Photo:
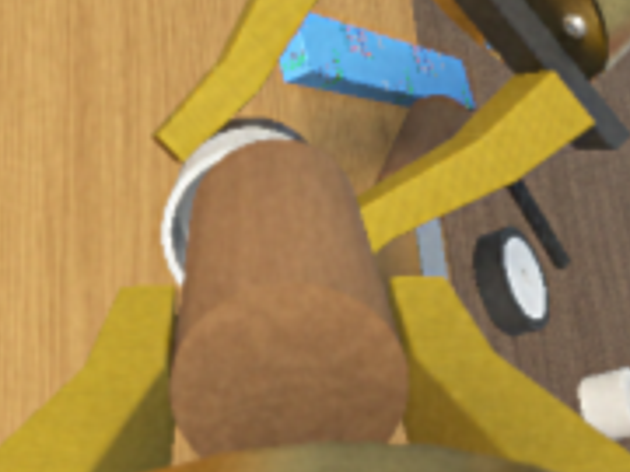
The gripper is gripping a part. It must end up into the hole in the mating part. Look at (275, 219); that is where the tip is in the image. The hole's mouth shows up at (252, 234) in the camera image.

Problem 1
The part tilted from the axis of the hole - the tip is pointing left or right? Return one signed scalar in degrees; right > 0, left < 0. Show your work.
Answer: Tip at (275, 219)
50 mm back along its center line: (287, 360)
If it were straight, that would be at (285, 305)
The difference has a component of 1.6 px right
At about 7.87 px/mm, that's 1.6 / 7.87 = 0.2 mm
Its tail end leans asin(0.2 / 50) = 0° that way
So: 0

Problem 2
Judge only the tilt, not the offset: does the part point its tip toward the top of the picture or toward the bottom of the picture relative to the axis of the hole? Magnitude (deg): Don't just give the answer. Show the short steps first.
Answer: Tip at (275, 219)
50 mm back along its center line: (287, 360)
If it were straight, that would be at (285, 305)
The difference has a component of 57.1 px toward the bottom of the picture
At about 7.47 px/mm, that's 57.1 / 7.47 = 7.6 mm
Its tail end leans asin(7.6 / 50) = 9° that way, so its tip points toward the top of the picture
So: 9 degrees up

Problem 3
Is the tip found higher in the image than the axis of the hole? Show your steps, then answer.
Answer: Tip at (275, 219), hole at (252, 234)
Gap along the axis ≈ 10.4 mm
Pushed straight in, it lands at (273, 206)
Its miss has a component of 27.7 px toward the top of the picture
Scale that way ≈ 5.32 px/mm
Offset = 27.7 / 5.32 = 5.2 mm
So: Yes

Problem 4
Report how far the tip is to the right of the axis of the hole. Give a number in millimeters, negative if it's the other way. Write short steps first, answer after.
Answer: Tip at (275, 219), hole at (252, 234)
Gap along the axis ≈ 10.4 mm
Pushed straight in, it lands at (273, 206)
Its miss has a component of 21.0 px right
Scale that way ≈ 5.46 px/mm
Offset = 21.0 / 5.46 = 3.8 mm
So: 3.8
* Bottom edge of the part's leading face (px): (274, 294)
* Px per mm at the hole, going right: 5.4
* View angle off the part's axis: 21 degrees
